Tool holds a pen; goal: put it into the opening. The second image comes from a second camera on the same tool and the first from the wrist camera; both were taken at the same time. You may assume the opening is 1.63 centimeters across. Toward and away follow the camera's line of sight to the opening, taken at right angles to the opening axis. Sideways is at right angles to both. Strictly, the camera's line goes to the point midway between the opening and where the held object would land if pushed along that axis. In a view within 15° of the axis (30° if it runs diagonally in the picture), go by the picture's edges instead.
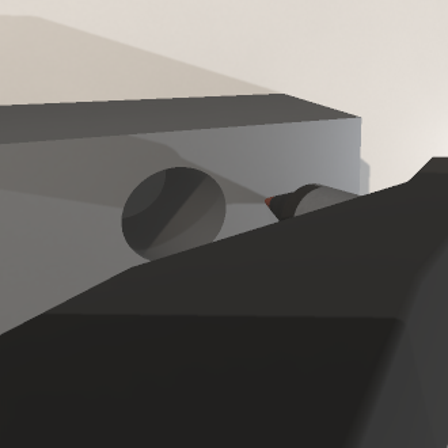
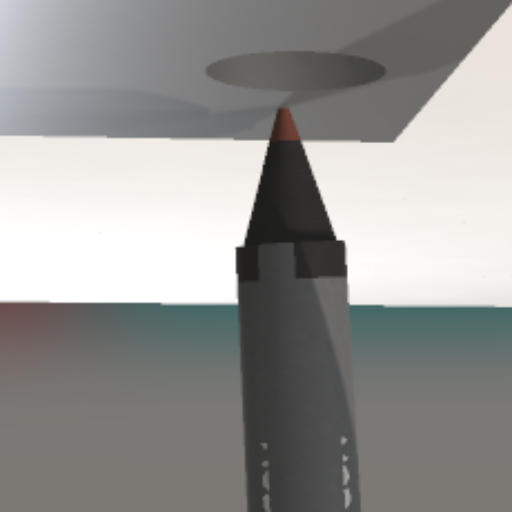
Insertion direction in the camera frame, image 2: [0.00, -0.96, 0.27]
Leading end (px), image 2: (283, 108)
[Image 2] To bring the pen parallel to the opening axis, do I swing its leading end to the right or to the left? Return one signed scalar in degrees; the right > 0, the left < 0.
3.2
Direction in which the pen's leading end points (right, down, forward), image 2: [-0.06, -0.98, 0.19]
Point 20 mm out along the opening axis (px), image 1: (230, 251)
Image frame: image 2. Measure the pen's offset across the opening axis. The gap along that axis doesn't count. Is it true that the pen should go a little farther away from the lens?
No
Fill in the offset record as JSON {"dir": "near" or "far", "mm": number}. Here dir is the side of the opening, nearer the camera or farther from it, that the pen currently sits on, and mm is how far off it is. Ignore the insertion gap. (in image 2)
{"dir": "far", "mm": 15.4}
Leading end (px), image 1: (267, 200)
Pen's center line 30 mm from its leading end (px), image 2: (299, 419)
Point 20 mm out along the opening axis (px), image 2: (295, 298)
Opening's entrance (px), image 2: (295, 72)
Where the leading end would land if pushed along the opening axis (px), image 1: (266, 200)
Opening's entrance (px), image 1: (176, 215)
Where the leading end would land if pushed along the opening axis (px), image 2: (283, 106)
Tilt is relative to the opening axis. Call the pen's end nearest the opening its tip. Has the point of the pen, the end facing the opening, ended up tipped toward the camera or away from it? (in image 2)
Toward the camera
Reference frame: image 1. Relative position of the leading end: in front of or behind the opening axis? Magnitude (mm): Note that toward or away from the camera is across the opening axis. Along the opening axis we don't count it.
Behind, 12.1 mm
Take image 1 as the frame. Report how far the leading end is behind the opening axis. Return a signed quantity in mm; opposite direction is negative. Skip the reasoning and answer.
12.1
